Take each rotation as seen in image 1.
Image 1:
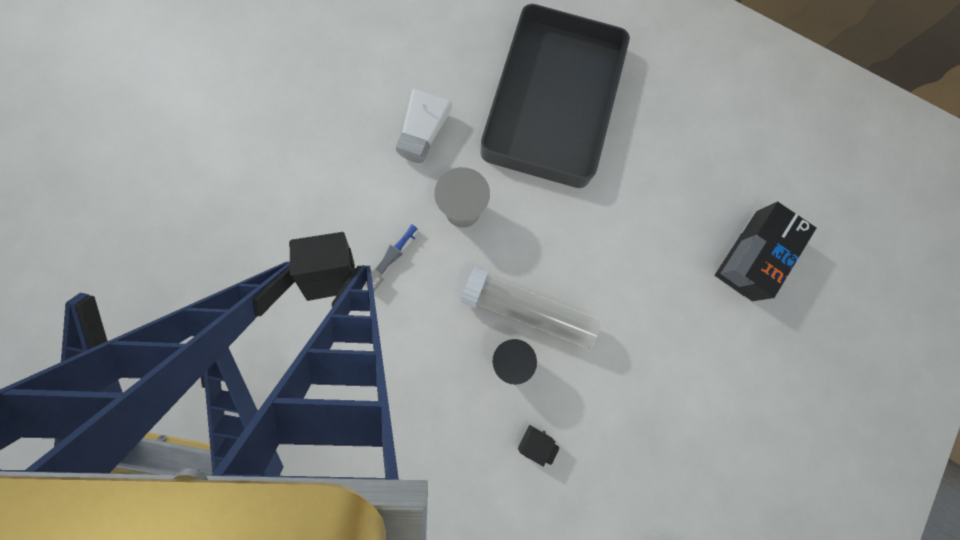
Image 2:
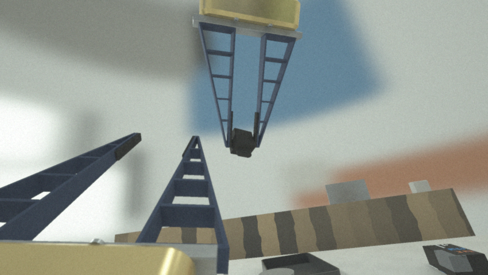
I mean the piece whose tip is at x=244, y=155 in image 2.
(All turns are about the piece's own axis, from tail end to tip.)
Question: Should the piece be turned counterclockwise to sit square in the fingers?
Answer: no
